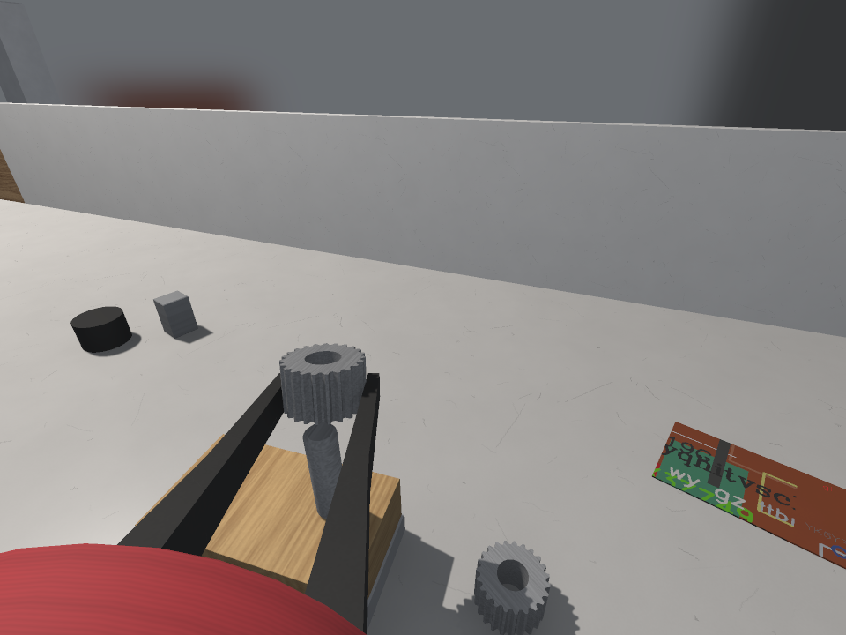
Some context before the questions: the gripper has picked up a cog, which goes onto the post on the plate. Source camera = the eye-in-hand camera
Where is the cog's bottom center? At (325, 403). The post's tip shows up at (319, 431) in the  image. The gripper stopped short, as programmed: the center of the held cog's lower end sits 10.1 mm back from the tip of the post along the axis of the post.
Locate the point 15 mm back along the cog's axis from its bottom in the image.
(323, 365)
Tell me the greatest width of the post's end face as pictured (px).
27 px
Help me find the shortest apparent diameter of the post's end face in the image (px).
18 px
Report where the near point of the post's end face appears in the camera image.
(320, 440)
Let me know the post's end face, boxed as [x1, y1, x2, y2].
[306, 422, 332, 441]
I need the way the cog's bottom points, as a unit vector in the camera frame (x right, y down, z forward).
[-0.01, 0.96, 0.29]
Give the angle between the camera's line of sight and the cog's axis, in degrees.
63 degrees
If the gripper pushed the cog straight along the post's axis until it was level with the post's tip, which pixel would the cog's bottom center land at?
(329, 424)
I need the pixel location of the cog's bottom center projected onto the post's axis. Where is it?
(316, 410)
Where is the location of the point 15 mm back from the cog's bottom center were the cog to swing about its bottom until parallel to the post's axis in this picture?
(320, 370)
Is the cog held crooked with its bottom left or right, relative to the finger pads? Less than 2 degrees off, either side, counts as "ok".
ok
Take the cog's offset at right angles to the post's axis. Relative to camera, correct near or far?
Near
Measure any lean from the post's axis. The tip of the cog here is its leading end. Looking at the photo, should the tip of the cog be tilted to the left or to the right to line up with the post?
To the right.
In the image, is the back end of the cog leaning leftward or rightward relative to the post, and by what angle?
Rightward, 5°
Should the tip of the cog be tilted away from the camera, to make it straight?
Yes
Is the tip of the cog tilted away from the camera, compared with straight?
No
